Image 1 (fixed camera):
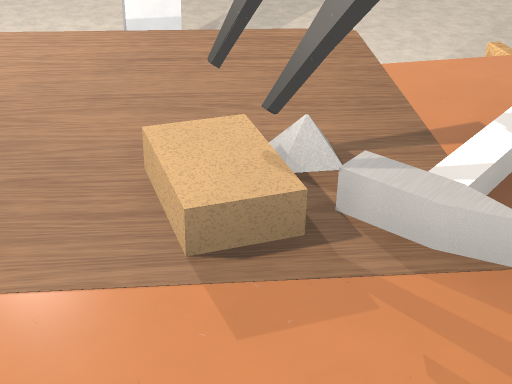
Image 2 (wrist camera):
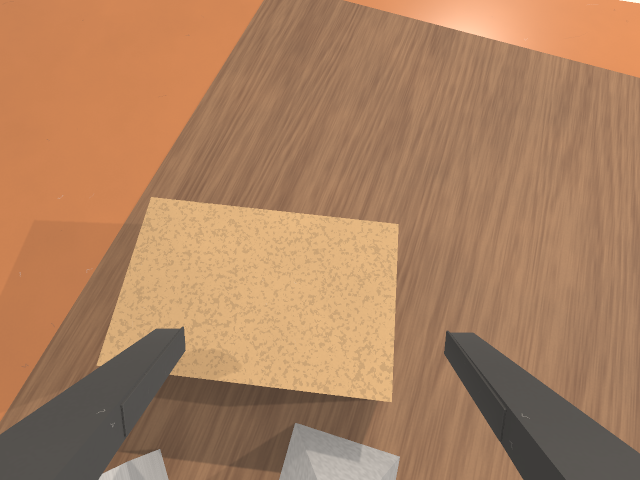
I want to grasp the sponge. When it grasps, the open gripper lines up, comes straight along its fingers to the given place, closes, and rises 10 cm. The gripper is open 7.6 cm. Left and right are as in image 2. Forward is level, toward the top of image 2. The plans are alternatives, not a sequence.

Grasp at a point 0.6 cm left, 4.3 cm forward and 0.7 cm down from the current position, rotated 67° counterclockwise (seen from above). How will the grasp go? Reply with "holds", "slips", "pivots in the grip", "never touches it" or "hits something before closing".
never touches it

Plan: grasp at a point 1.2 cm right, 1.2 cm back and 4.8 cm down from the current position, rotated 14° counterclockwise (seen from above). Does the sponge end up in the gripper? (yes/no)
no

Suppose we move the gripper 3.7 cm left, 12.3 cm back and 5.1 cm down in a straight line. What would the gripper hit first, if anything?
The hammer

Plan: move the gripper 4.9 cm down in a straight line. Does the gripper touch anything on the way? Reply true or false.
true

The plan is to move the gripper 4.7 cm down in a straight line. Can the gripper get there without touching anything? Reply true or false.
false
